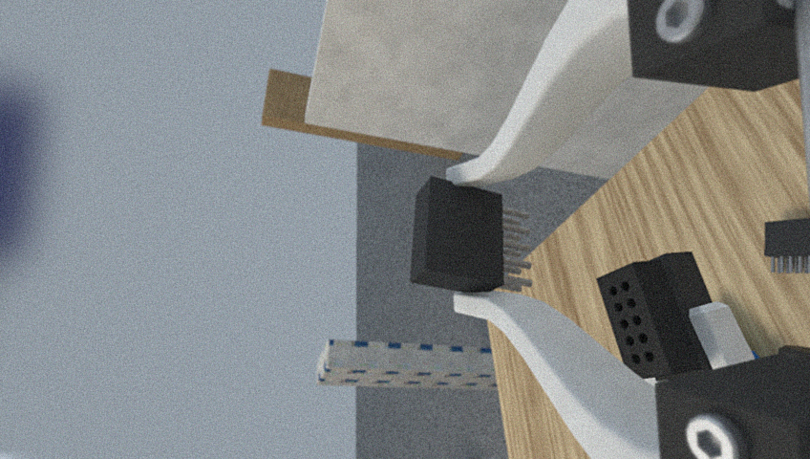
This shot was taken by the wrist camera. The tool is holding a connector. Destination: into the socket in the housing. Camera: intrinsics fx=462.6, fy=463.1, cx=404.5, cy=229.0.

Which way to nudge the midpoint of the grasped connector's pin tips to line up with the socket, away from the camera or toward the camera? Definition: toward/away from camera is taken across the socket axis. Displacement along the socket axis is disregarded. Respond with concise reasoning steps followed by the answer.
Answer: Leading end at [523, 251], socket at [630, 322]
Gap along the axis ≈ 31.2 mm
Pushed straight in, it lands at [610, 246]
Its miss has a component of 6.8 px away from the camera
Scale that way ≈ 2.58 px/mm
Offset = 6.8 / 2.58 = 2.6 mm
Answer: toward
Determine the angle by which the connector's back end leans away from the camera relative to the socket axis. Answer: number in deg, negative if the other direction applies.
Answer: 2
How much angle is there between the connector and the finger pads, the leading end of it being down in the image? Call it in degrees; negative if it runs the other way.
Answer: 15
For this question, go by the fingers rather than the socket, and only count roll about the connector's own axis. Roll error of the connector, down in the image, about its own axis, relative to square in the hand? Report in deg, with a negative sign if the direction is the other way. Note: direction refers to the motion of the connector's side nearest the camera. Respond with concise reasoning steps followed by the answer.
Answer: Across its leading end, its midline runs from [522, 216] to [525, 289]
Square in the fingers, that would run from [530, 213] to [517, 290]
So it's rolled about 20° up in the image
Answer: -20
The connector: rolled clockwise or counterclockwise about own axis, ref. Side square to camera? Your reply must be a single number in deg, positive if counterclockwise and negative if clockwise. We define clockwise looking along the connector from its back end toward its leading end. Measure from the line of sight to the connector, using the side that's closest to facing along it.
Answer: 27
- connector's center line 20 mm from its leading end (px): [459, 237]
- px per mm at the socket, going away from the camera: 2.7
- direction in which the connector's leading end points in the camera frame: [0.94, 0.21, 0.27]
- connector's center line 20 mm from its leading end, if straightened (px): [460, 255]
